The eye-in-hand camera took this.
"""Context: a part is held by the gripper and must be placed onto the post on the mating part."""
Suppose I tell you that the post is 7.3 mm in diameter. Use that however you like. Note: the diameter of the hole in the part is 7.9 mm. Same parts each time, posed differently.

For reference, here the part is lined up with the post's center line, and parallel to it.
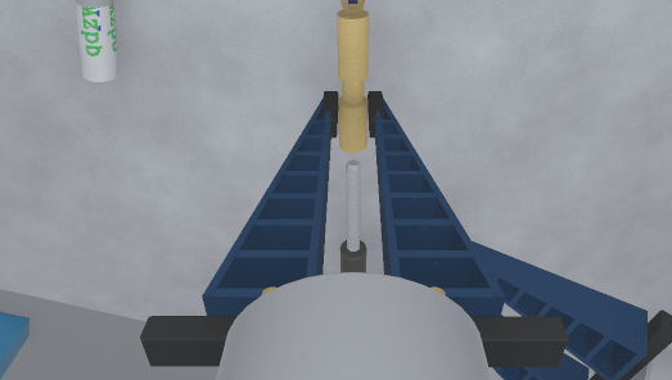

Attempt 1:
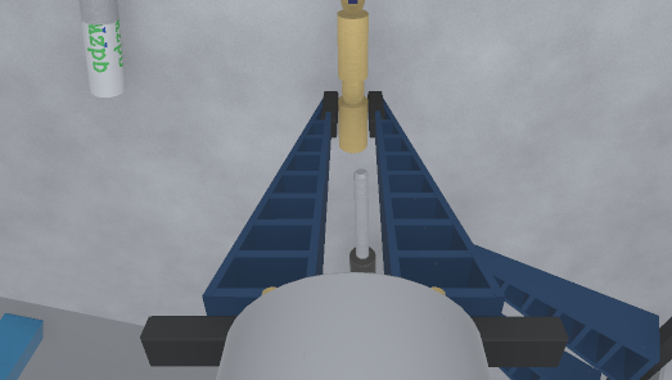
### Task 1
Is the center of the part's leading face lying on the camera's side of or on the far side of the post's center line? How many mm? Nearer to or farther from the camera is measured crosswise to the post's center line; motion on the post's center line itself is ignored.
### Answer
far side, 2 mm

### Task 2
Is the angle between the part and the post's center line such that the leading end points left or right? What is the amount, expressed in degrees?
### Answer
left, 1 deg
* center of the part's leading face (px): [353, 144]
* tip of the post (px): [360, 171]
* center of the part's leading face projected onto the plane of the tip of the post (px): [353, 169]

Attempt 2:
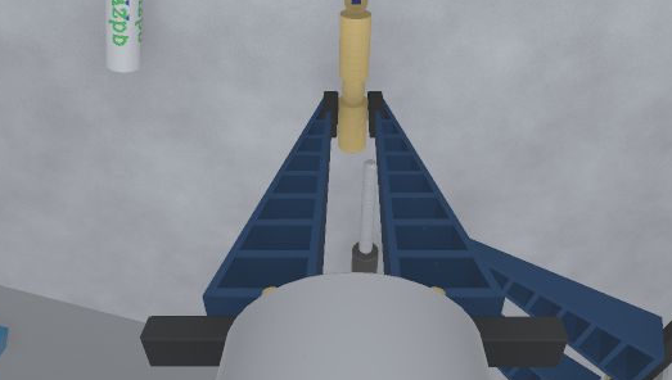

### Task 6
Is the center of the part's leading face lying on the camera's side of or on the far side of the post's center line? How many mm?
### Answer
camera's side, 2 mm

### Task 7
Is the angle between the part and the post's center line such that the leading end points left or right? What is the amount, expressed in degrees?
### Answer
0 deg
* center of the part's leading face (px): [351, 144]
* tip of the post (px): [371, 162]
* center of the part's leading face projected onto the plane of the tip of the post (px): [351, 162]

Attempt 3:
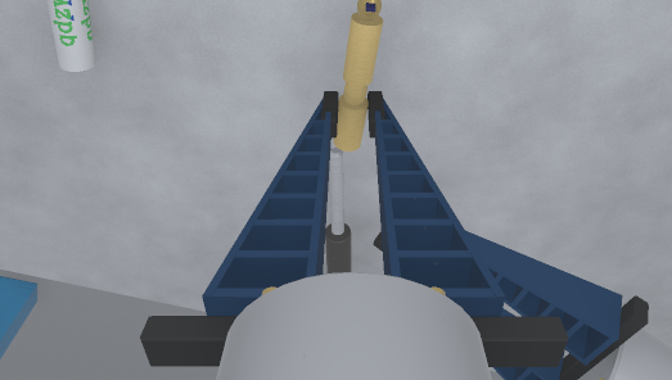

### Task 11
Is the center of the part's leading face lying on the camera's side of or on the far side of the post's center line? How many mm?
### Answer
0 mm

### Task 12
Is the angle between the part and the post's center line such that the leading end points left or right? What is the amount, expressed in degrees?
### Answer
left, 8 deg
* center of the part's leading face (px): [347, 142]
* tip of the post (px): [335, 150]
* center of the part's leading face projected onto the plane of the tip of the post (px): [347, 150]

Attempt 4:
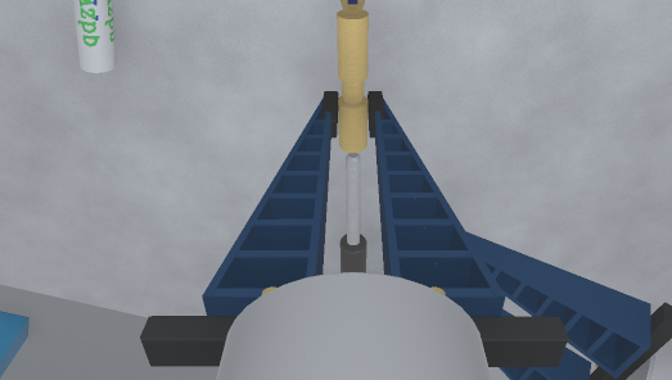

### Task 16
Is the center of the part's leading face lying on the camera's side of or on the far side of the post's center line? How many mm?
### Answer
0 mm

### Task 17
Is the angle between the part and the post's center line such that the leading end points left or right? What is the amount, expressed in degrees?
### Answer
0 deg
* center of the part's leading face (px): [353, 144]
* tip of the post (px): [353, 155]
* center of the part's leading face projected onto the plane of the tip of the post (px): [353, 155]
